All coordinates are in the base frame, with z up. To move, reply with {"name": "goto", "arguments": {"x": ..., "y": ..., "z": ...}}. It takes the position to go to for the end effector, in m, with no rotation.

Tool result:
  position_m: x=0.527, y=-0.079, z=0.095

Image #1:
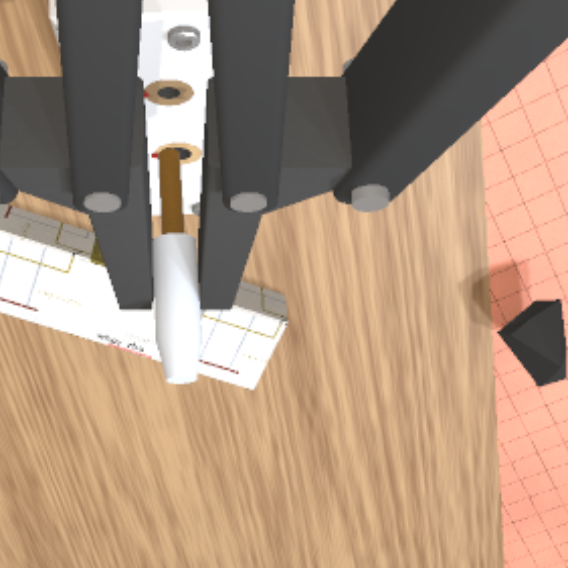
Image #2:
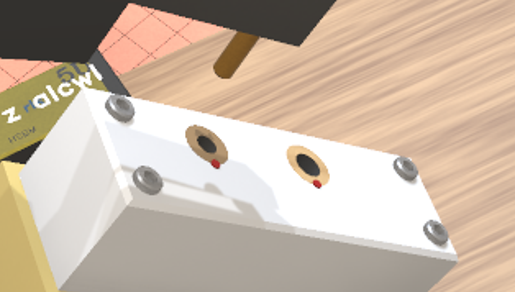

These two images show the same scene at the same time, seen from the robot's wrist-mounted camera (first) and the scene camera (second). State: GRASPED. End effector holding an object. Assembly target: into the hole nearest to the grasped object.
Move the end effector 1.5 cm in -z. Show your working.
Now at x=0.527, y=-0.079, z=0.095
Move by x=0.000, y=0.000, z=-0.015
x: 0.527 + 0.000 = 0.527
y: -0.079 + 0.000 = -0.079
z: 0.095 - 0.015 = 0.080
So: {"name": "goto", "arguments": {"x": 0.527, "y": -0.079, "z": 0.080}}
